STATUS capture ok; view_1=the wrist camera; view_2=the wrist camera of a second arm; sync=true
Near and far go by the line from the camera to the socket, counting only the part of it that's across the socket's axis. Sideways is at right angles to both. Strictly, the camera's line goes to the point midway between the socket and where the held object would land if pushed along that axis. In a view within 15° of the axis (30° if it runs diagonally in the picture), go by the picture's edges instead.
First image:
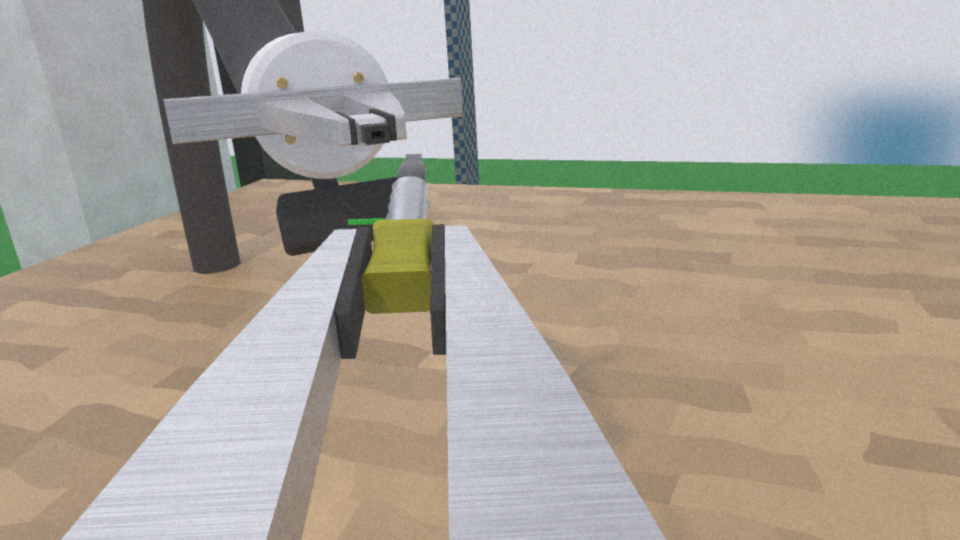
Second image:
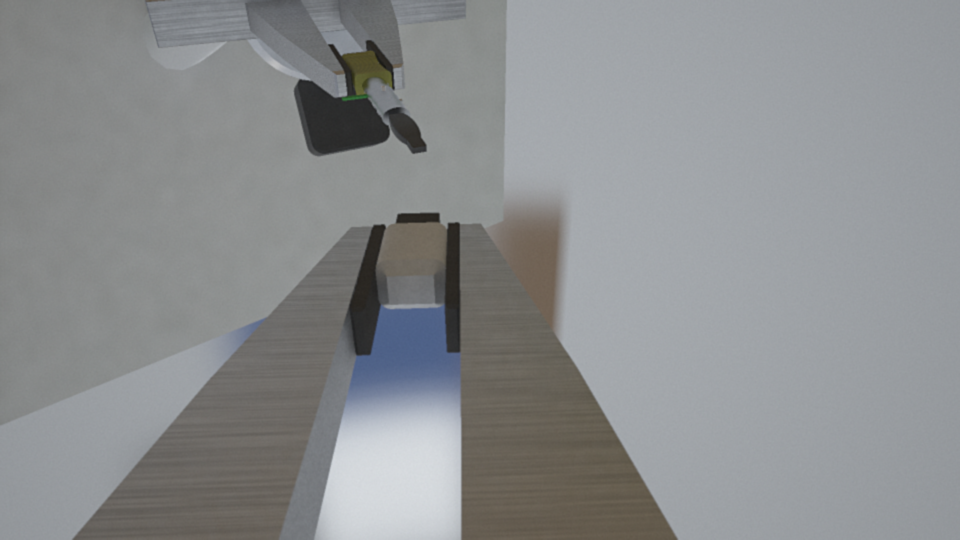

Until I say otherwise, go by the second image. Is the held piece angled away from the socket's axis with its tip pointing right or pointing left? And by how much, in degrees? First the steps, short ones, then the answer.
Tip at [420, 149]
50 mm back along its center line: [372, 82]
If it were straight, that would be at [428, 101]
The difference has a component of 57.2 px left
At about 3.19 px/mm, that's 57.2 / 3.19 = 17.9 mm
Its rear end leans asin(17.9 / 50) = 21° that way, so its tip points right
So: 21° right
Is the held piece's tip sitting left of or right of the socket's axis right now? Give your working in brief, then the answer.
Tip at [420, 149], socket at [419, 226]
Gap along the axis ≈ 46.9 mm
Pushed straight in, it lands at [406, 226]
Its miss has a component of 12.4 px left
Scale that way ≈ 5.32 px/mm
Offset = 12.4 / 5.32 = 2.3 mm
So: left
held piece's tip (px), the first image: [413, 156]
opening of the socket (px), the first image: [377, 134]
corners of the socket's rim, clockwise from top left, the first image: [370, 131], [384, 130], [385, 137], [371, 139]
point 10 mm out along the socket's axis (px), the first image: [385, 138]
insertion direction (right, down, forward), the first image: [-0.39, -0.30, 0.87]
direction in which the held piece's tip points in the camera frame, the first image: [-0.05, -0.47, 0.88]
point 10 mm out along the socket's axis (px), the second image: [422, 205]
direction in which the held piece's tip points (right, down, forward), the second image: [0.37, 0.56, -0.74]
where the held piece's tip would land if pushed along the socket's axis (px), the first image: [370, 135]
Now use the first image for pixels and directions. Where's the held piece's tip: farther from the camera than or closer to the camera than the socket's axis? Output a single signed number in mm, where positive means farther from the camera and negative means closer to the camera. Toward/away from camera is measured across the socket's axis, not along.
-2.1
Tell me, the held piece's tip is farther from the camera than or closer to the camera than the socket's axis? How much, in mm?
2.1 mm closer
